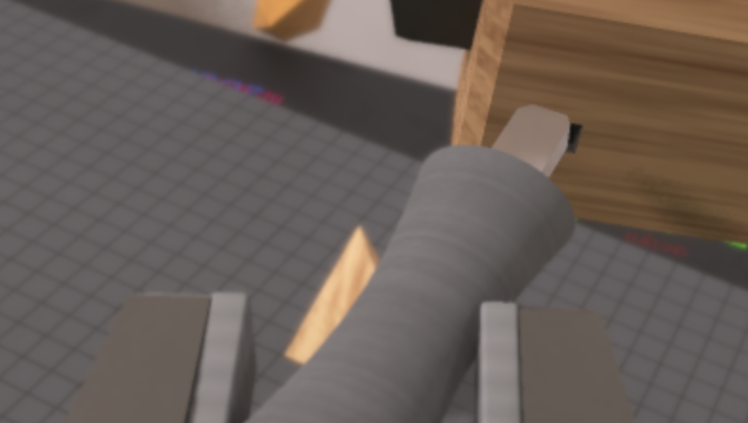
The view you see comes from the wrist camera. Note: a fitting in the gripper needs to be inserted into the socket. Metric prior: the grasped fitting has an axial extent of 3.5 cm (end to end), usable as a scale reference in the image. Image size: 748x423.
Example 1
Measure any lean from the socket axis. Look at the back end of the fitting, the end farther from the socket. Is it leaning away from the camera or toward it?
Toward it
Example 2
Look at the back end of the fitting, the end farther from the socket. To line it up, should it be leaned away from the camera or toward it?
Away
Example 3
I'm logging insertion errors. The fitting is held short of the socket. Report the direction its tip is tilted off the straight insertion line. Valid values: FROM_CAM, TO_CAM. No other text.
FROM_CAM
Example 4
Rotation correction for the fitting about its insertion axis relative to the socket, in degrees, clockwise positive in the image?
+6
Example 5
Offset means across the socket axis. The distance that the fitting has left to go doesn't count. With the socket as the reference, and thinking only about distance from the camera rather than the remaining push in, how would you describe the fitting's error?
Closer to the camera than the target
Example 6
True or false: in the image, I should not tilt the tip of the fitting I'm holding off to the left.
False
